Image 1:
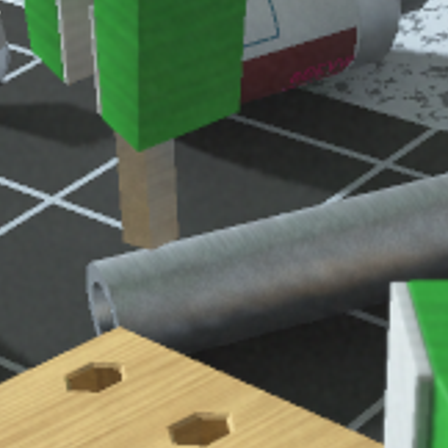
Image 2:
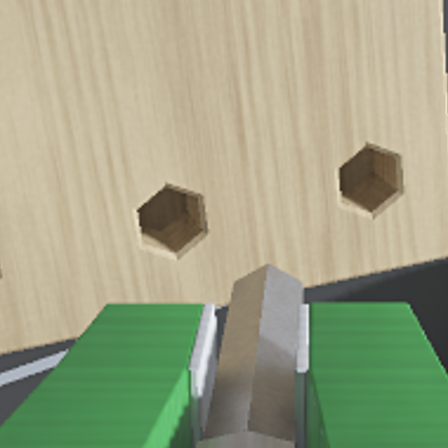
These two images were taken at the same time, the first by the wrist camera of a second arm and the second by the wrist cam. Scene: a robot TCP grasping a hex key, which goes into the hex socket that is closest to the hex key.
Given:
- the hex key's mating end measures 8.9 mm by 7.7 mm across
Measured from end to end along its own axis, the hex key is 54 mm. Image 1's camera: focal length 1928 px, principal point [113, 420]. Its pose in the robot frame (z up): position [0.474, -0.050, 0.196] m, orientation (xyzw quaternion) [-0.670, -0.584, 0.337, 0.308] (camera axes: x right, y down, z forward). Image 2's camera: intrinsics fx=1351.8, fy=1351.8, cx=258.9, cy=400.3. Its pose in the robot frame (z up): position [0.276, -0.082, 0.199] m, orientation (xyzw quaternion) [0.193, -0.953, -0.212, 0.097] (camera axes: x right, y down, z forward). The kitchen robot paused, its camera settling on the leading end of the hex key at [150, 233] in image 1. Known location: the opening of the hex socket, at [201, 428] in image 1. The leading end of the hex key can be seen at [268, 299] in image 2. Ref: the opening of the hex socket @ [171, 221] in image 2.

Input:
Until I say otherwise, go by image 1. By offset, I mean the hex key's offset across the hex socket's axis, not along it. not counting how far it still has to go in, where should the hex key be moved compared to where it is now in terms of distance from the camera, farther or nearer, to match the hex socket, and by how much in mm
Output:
nearer, 4.7 mm
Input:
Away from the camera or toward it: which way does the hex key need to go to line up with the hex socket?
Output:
toward
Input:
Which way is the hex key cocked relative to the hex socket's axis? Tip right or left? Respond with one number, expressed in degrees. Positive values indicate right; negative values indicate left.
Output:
-5.8
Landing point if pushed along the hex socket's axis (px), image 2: [208, 221]
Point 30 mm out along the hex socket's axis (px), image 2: [225, 301]
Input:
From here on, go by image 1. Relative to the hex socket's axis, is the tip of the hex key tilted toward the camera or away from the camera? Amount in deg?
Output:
Away, 16.7 deg
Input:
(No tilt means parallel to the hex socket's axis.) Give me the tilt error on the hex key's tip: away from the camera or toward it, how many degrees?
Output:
Away from the camera, 16.7°
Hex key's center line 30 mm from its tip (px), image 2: [256, 406]
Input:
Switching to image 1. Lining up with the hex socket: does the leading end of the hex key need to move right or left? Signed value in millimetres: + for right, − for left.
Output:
1.8
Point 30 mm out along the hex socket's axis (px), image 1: [165, 242]
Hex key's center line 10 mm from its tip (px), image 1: [147, 176]
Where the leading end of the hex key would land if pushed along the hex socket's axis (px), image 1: [185, 416]
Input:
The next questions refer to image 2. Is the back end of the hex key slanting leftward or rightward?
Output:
It slants leftward.
